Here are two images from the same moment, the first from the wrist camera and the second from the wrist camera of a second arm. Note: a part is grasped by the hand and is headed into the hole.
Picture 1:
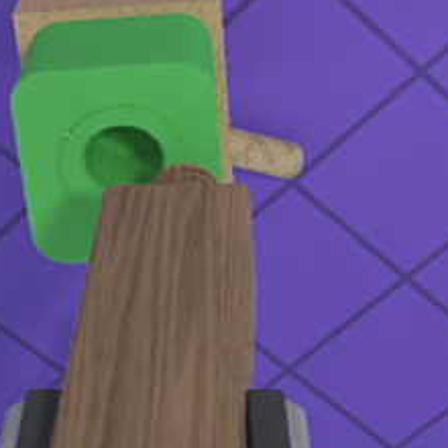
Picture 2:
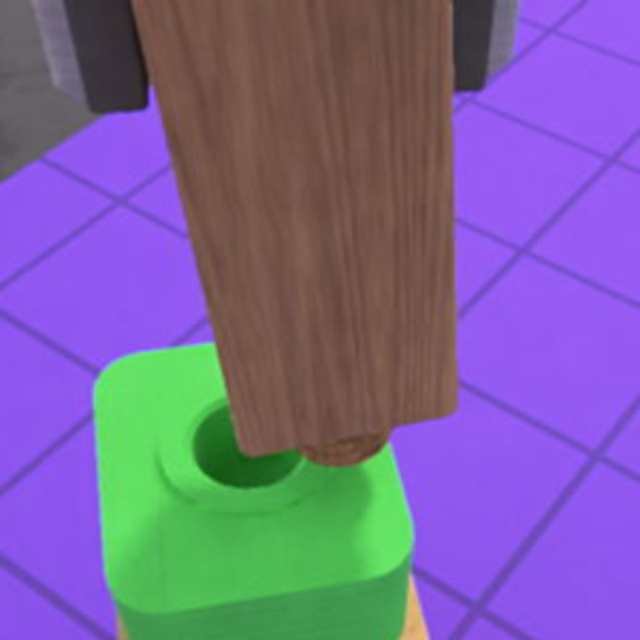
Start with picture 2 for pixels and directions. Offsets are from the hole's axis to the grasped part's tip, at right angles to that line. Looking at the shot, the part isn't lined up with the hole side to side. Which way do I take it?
Left
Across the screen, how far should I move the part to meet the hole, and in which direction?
14.0 mm to the left
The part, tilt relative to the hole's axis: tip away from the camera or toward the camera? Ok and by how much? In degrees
Away, 2°
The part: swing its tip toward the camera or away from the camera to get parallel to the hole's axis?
Toward
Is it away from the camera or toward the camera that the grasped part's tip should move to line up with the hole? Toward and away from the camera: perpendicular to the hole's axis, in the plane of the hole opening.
Away
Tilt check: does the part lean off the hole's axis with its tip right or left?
Right
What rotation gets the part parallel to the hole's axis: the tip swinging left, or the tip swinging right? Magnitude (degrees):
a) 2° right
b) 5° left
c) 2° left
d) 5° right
b
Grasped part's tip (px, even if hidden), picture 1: (187, 191)
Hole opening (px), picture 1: (123, 162)
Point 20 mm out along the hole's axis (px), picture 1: (117, 221)
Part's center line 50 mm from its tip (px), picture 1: (163, 387)
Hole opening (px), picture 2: (248, 439)
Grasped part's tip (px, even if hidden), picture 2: (341, 426)
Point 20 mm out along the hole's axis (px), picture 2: (236, 345)
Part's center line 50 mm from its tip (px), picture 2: (302, 138)
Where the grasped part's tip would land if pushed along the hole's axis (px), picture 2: (341, 449)
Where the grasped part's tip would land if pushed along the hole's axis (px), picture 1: (187, 176)
